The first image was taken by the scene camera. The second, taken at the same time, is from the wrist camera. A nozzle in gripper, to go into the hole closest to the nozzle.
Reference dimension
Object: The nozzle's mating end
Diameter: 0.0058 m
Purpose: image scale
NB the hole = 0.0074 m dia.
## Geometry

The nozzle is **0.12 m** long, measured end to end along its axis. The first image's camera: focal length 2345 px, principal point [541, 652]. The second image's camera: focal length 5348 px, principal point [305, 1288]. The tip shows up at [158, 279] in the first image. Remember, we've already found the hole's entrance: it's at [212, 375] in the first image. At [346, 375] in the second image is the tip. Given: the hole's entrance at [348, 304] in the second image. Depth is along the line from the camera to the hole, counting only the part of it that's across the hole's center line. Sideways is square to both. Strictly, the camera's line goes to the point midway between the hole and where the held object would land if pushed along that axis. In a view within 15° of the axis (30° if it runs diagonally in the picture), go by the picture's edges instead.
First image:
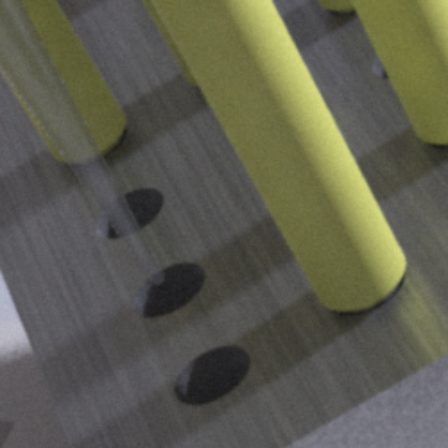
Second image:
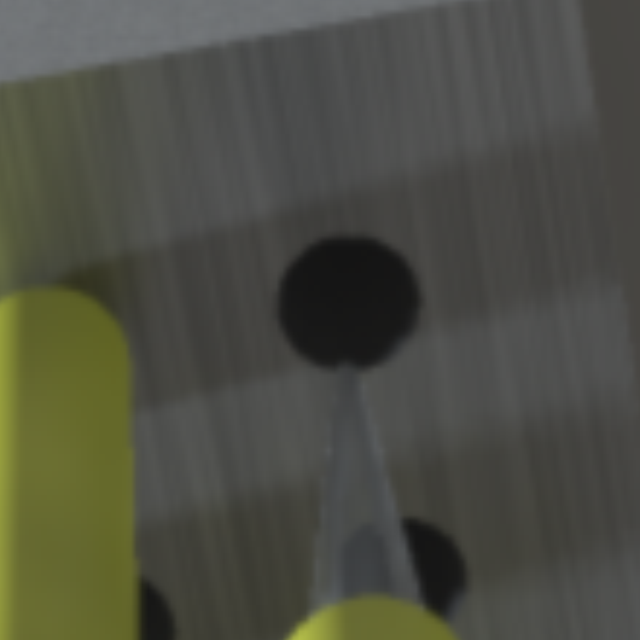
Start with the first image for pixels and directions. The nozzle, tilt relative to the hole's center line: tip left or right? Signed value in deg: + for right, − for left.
0
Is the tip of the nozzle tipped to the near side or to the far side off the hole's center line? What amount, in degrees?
4 deg to the far side
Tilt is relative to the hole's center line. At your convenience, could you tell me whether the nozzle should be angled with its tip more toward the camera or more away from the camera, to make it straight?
Toward
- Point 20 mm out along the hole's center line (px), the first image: [102, 199]
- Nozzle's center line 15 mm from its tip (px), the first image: [75, 143]
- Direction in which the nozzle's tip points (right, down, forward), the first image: [0.32, 0.60, 0.74]
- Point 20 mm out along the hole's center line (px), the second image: [367, 451]
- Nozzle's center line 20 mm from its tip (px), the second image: [357, 507]
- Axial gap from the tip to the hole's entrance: 11.3 mm
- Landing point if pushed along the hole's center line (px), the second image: [337, 294]
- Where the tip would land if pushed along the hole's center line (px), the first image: [218, 376]
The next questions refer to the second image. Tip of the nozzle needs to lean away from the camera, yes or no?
No
